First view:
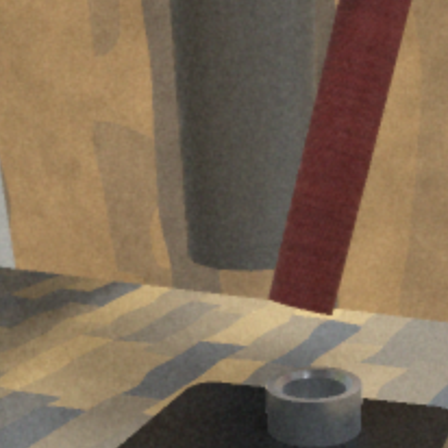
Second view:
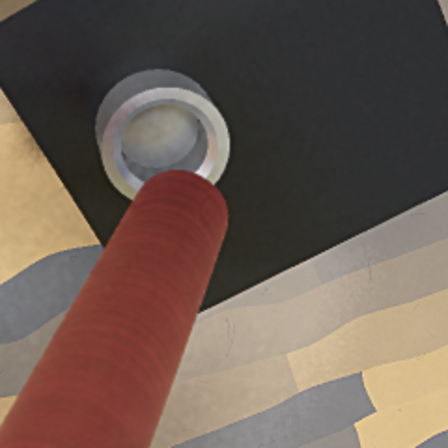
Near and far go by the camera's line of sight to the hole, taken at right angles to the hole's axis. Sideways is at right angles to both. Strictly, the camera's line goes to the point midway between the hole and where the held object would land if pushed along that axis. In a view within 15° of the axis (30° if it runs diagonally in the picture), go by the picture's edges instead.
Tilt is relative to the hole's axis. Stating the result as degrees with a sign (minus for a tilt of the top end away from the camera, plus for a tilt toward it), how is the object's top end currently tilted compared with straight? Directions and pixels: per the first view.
-13°
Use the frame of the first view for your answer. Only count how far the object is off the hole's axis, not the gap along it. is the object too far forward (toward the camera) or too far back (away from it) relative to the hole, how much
too far back, 4 mm
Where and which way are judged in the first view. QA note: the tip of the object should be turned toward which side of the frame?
Right
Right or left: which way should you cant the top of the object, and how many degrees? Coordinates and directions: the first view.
Left, 15 degrees
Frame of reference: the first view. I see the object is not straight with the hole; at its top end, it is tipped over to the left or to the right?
It is tipped to the right.
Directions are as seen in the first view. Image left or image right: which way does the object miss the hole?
Image left
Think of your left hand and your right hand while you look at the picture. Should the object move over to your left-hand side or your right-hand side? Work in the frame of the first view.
It should move over to the right-hand side.
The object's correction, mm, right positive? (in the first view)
3 mm
